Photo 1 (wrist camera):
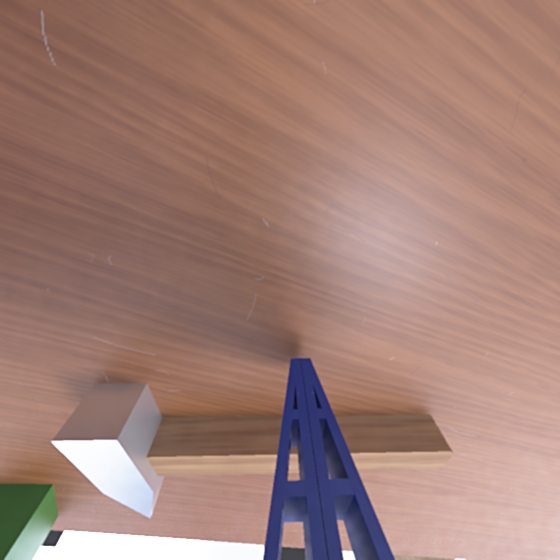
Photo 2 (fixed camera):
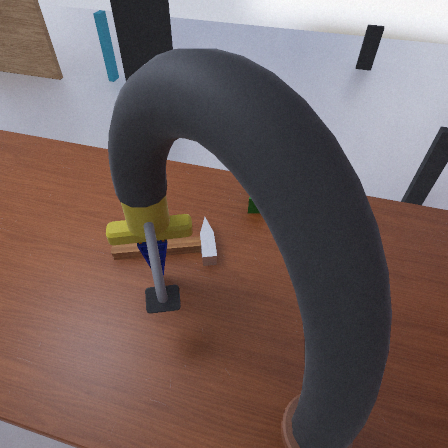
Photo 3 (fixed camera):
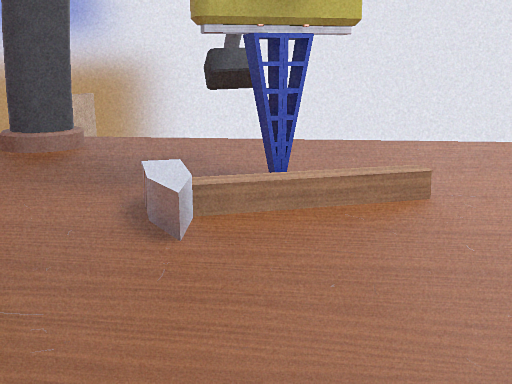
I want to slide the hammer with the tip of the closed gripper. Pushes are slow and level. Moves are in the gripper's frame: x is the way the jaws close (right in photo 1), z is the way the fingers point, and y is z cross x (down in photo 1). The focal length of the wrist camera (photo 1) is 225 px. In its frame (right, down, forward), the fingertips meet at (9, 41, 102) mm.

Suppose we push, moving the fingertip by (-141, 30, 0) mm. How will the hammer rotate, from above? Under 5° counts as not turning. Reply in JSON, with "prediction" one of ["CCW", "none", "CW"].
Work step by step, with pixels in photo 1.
The push goes from (299, 370) to (21, 416).
In photo 1, it goes mostly left.
The center of mass is at (149, 449). Projected to the push's height, it's at (153, 440).
The push's line passes above the center of mass.
Pushing left, above the center of mass, turns it counterclockwise.
Answer: {"prediction": "CCW"}

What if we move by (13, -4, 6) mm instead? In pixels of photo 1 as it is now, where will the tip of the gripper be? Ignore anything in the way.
(325, 353)
